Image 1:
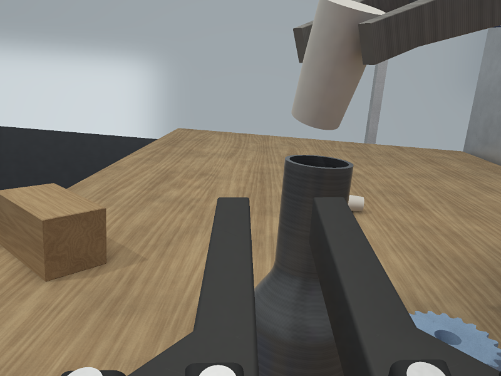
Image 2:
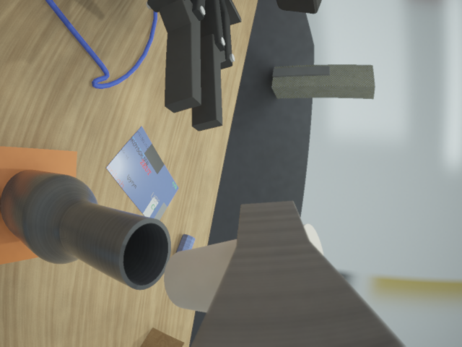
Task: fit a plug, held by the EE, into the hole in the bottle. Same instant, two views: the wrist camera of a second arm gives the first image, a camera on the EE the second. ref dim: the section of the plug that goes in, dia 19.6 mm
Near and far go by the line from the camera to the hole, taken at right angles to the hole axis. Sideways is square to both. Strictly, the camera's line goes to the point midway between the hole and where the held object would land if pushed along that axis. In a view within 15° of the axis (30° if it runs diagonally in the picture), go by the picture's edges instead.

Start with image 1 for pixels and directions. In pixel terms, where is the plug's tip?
(315, 118)
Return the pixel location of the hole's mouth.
(318, 161)
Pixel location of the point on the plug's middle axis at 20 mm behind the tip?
(334, 61)
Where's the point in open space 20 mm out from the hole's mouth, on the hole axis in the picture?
(325, 102)
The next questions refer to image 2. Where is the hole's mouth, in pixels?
(147, 254)
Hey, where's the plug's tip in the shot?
(186, 279)
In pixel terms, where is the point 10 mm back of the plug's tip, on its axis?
(213, 279)
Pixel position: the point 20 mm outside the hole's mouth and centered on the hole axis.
(201, 272)
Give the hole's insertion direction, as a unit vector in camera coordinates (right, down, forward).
[-0.90, -0.07, 0.43]
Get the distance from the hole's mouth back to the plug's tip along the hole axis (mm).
14.1 mm
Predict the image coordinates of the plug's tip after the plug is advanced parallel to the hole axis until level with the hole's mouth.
(150, 267)
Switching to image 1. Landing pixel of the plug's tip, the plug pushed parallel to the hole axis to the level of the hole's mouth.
(310, 158)
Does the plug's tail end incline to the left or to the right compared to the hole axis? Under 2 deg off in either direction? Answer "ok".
Right
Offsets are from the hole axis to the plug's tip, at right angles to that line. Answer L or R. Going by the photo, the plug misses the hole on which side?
L
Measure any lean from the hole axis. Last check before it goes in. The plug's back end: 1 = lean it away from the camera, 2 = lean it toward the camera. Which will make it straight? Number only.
1
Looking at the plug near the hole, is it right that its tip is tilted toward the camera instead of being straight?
No
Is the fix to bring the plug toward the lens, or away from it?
Toward the lens, 3.7 mm.
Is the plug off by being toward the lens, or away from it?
Away from the lens, 3.7 mm.
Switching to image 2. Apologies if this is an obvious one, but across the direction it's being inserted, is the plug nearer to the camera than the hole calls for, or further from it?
further
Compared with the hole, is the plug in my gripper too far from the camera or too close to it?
It's too far from the camera.
